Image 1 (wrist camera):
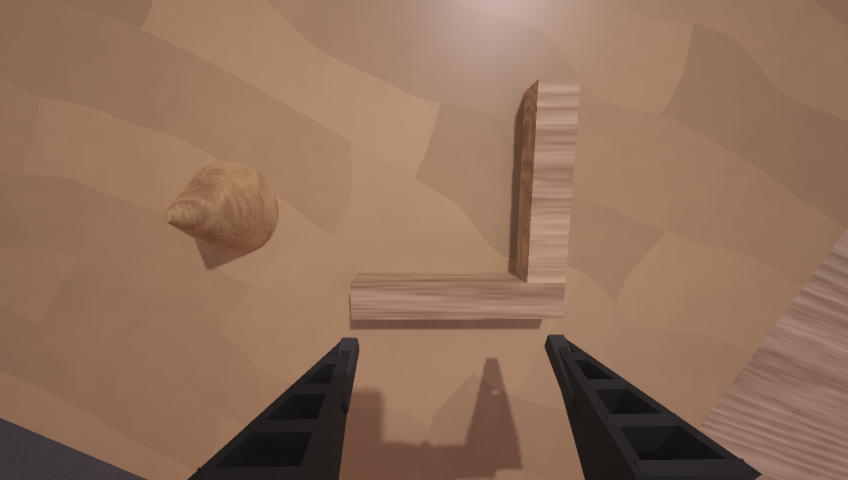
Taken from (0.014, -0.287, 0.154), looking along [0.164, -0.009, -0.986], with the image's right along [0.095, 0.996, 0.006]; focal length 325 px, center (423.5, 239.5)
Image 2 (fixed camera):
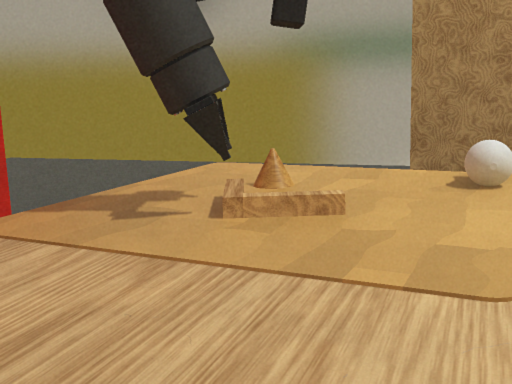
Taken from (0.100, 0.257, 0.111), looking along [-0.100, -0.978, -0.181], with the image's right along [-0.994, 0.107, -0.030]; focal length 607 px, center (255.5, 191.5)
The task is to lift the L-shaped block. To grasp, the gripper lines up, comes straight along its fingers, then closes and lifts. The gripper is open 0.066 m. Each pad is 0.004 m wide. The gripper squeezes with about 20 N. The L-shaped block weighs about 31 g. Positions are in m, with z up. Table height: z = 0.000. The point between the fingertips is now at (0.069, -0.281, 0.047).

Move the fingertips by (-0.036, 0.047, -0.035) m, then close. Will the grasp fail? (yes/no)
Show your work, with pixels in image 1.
Open fingertips: (468, 220) and (617, 218)
Their height above the table: 0.012 m
Way in: clear.
The fingers overlap it by 0.008 m from their tips.
Width at the pads: 0.016 m
Once gripped, the pads press on it head-on.
Weight: about 31 g
Center of mass: (496, 245)
The pads can hold that.
Answer: no
